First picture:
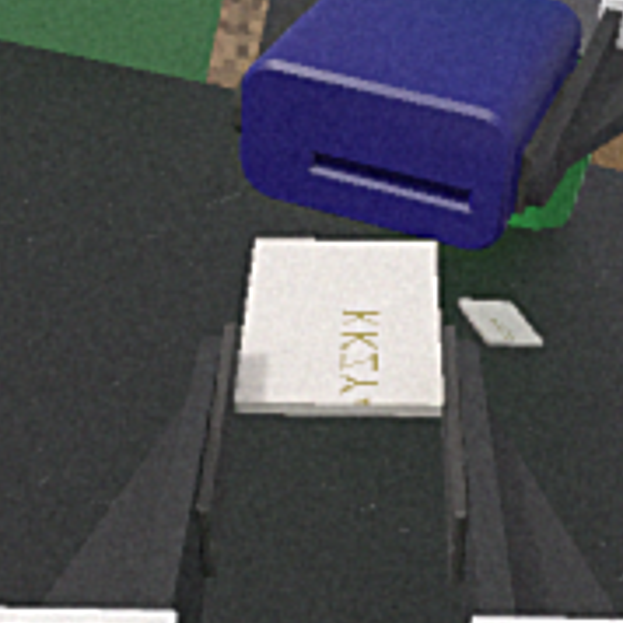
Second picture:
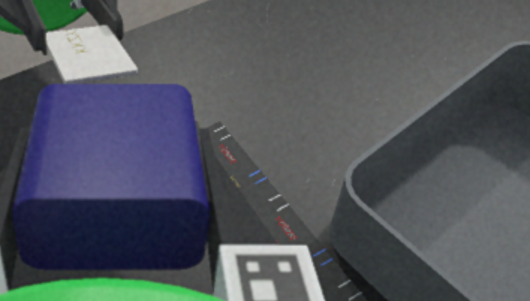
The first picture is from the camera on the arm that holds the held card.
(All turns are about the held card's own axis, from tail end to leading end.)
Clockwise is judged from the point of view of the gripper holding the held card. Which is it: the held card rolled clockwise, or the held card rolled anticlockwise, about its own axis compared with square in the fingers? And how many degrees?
0°
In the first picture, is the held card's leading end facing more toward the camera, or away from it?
Away
